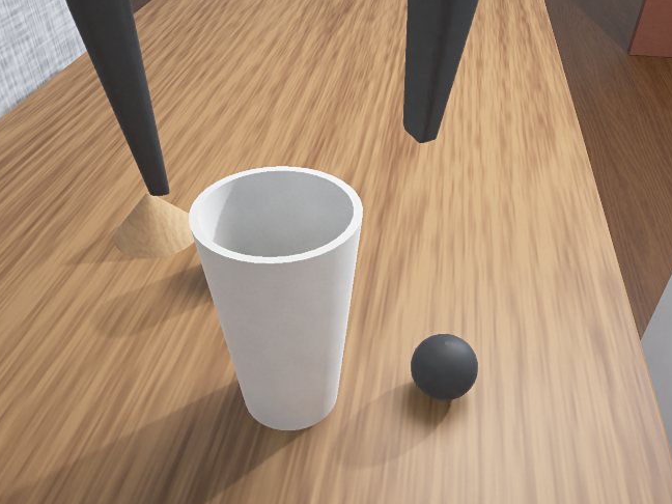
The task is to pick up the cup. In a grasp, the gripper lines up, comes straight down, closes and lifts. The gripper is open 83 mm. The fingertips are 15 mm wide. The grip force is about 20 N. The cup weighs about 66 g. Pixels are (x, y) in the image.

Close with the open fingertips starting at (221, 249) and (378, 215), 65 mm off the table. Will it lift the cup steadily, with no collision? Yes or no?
No
